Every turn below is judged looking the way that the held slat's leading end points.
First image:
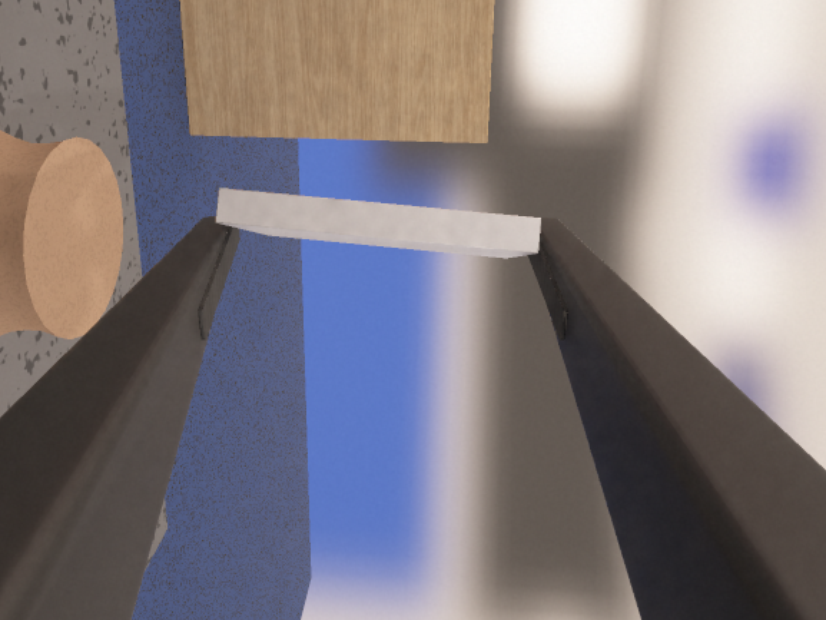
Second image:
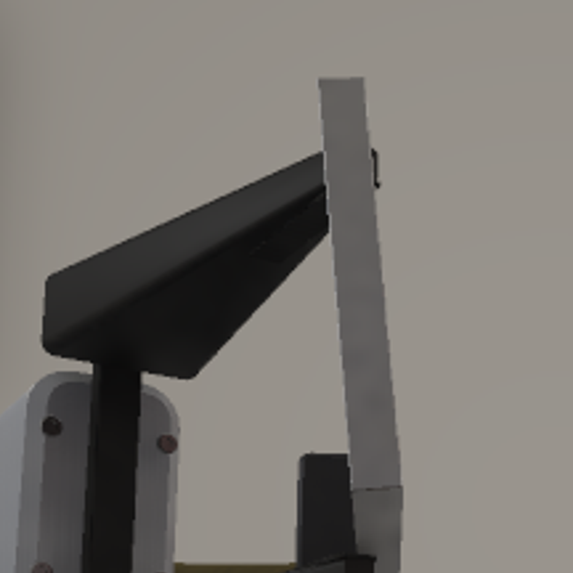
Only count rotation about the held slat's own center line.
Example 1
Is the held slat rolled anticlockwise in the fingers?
No
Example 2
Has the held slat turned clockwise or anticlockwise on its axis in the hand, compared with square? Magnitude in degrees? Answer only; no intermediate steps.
Clockwise, 5.4°
